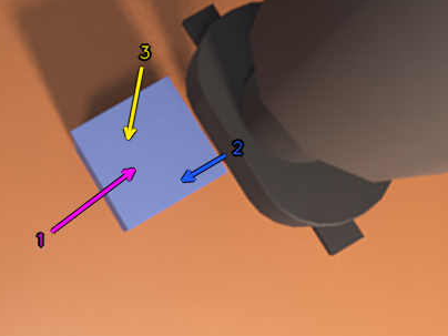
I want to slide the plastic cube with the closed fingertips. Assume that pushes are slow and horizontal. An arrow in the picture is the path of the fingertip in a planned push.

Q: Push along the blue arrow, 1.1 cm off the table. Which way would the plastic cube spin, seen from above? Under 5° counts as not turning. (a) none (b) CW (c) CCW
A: b
